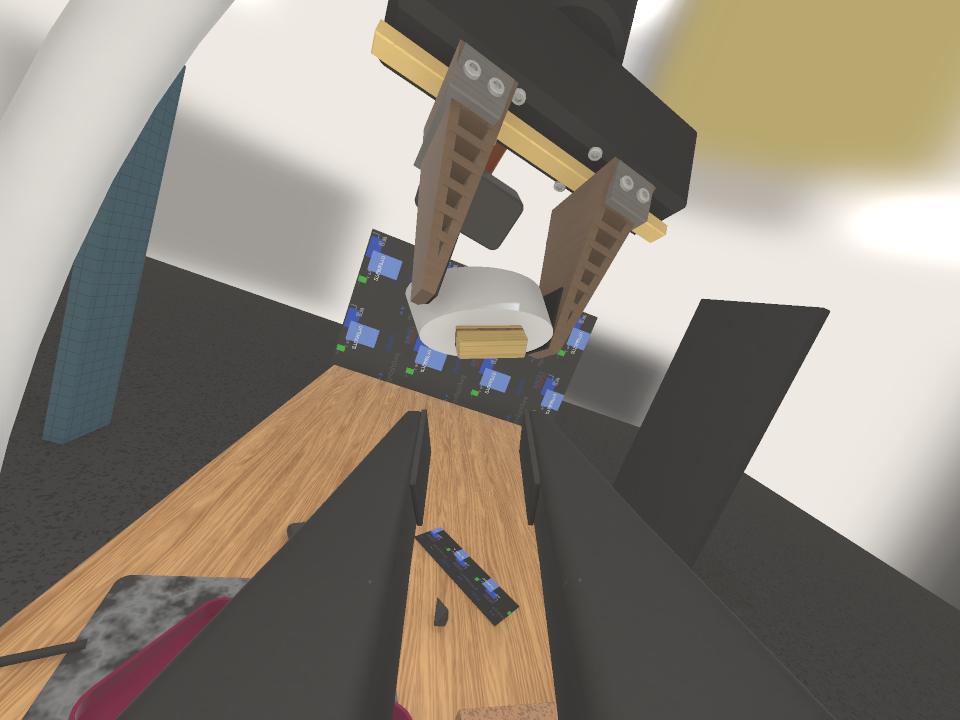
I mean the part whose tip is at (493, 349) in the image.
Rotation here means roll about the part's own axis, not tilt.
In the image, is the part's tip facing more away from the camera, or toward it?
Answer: toward
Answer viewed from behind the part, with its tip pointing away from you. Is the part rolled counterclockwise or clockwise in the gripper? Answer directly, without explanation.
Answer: clockwise
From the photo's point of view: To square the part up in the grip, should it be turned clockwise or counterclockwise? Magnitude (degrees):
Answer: 26° clockwise
